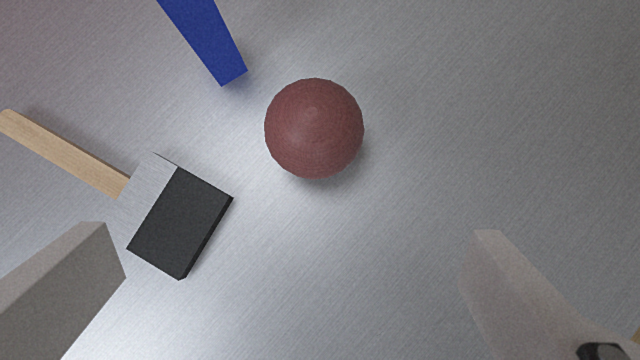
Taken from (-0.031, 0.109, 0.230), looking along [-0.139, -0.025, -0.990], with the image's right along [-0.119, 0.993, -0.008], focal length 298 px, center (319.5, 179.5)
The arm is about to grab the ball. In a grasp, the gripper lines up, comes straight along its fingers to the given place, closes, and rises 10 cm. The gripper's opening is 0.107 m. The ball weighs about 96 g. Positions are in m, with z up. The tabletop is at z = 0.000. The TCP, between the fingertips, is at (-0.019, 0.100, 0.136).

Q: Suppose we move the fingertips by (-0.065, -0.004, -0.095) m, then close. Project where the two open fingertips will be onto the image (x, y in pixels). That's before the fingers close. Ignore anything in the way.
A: (231, 135) and (395, 138)

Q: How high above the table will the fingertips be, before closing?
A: 0.041 m

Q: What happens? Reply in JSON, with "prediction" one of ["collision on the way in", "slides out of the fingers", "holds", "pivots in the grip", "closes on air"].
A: {"prediction": "holds"}
